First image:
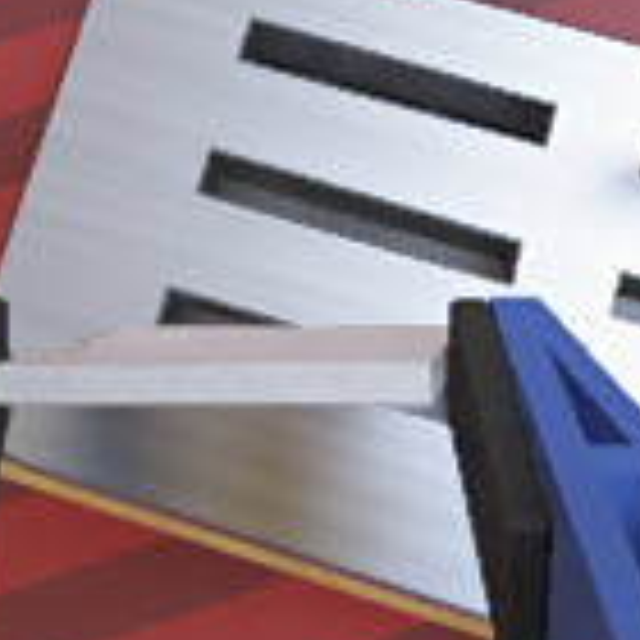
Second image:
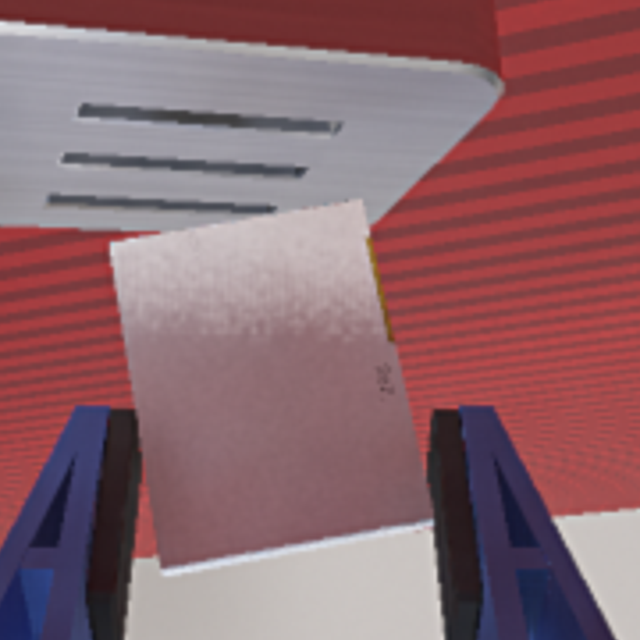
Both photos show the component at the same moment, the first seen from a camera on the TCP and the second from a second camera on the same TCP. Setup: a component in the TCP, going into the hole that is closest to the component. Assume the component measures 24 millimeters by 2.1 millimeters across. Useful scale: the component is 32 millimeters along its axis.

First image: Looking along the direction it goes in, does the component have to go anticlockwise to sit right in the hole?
No

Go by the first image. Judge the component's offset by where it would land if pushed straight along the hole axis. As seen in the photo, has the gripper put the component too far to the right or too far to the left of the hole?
It has put it too far to the left.

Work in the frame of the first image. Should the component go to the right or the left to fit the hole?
It should go to the right.

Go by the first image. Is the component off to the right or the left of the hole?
It's off to the left.

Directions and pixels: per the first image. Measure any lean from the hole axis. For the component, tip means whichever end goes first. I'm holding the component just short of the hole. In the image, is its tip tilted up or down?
Up

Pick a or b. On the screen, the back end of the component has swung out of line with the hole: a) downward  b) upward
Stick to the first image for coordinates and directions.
a

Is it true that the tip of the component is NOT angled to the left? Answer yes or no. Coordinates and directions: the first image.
yes
